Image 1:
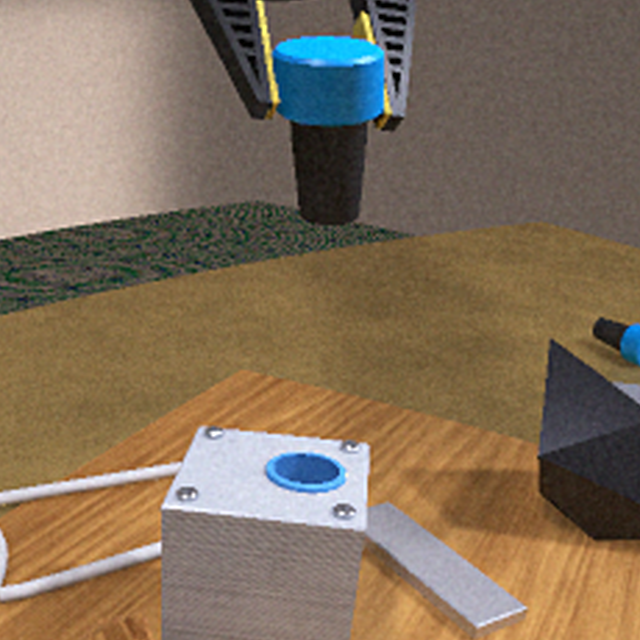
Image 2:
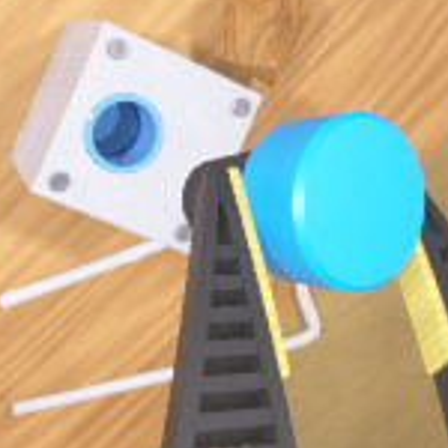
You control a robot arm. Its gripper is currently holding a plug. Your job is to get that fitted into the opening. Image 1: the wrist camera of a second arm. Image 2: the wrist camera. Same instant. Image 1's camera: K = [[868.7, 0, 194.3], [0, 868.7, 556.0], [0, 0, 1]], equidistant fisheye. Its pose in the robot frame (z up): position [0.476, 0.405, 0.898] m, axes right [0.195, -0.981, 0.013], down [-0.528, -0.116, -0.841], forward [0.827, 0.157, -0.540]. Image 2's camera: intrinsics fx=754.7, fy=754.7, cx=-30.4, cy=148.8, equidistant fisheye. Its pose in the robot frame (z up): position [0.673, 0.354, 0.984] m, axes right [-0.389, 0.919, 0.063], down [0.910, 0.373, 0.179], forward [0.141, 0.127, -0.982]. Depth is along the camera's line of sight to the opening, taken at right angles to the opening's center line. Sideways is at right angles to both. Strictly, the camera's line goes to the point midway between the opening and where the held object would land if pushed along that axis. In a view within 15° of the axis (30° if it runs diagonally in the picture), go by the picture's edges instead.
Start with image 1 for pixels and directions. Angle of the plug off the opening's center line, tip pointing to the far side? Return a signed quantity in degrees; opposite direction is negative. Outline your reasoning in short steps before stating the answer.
If it were straight, the plug would be seen about 80° from end-on
It's seen about 65° from end-on
Its back end leans 80 - 65 = 15° to the near side, so its tip points to the far side
=> 15
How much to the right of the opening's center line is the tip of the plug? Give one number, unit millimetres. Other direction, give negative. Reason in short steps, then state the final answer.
Tip at (329, 213), opening at (306, 468)
Gap along the axis ≈ 67.5 mm
Pushed straight in, it lands at (310, 467)
Its miss has a component of 3.8 px right
Scale that way ≈ 3.78 px/mm
Offset = 3.8 / 3.78 = 1.0 mm
=> 1.0
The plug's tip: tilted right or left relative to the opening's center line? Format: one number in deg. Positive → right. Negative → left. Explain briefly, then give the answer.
Tip at (329, 213)
30 mm back along its center line: (328, 93)
If it were straight, that would be at (336, 88)
The difference has a component of 7.4 px left
At about 4.5 px/mm, that's 7.4 / 4.5 = 1.6 mm
Its back end leans asin(1.6 / 30) = 3° that way, so its tip points right
=> 3
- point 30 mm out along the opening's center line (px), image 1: (315, 361)
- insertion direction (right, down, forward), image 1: [-0.01, 0.84, 0.54]
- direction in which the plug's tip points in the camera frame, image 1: [0.08, 0.68, 0.73]
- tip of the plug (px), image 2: (216, 199)
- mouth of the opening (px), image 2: (124, 134)
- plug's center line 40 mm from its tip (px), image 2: (364, 202)
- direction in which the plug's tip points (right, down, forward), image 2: [-0.20, 0.05, 0.98]
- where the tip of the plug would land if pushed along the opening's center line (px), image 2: (120, 136)
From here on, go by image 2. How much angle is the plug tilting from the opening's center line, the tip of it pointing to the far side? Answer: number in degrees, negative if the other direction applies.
0
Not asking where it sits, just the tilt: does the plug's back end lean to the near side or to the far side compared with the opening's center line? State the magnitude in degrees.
0°
